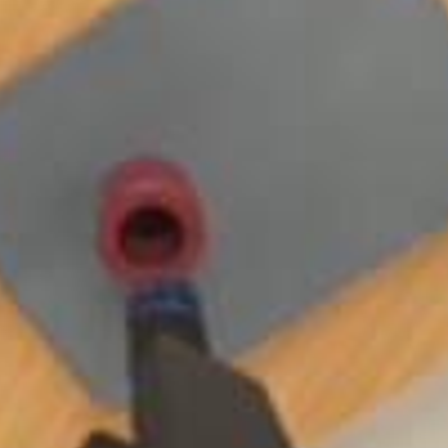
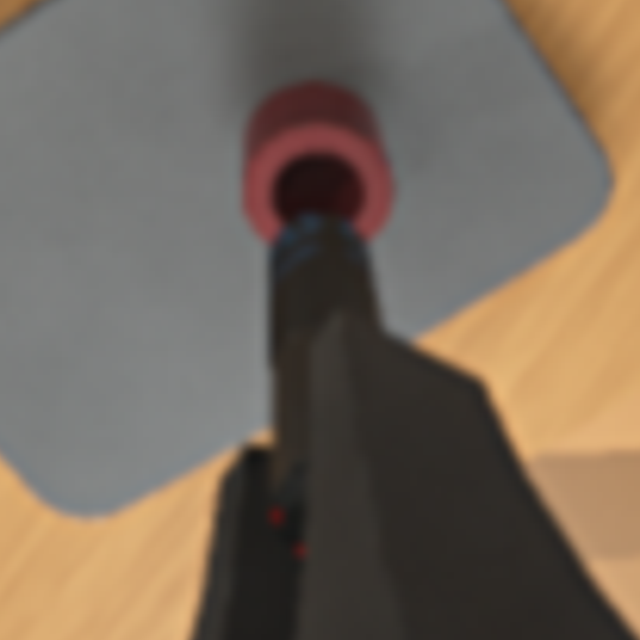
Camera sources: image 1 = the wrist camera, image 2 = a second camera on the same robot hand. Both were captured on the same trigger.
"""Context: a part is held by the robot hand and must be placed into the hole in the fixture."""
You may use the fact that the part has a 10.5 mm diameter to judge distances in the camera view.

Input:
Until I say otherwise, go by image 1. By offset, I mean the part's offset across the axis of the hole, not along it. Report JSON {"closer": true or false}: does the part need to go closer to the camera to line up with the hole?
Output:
{"closer": true}
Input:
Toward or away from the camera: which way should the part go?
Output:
Toward the camera
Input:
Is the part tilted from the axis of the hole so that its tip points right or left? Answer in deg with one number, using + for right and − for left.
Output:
0
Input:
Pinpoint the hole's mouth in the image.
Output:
[150, 237]
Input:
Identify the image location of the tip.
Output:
[163, 306]
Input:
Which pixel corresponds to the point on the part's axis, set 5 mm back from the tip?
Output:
[165, 322]
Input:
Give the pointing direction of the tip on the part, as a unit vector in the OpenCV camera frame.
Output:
[0.01, -0.24, 0.97]
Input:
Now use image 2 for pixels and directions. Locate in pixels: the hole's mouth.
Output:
[318, 194]
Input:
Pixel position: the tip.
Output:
[318, 259]
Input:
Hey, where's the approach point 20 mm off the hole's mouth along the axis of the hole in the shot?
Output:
[326, 269]
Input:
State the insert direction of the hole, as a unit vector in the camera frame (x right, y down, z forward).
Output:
[0.00, -0.24, 0.97]
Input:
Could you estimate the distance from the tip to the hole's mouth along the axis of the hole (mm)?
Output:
21.4 mm
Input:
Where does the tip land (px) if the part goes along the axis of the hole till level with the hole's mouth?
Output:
[310, 180]
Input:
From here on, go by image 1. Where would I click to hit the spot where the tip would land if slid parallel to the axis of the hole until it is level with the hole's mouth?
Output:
[156, 248]
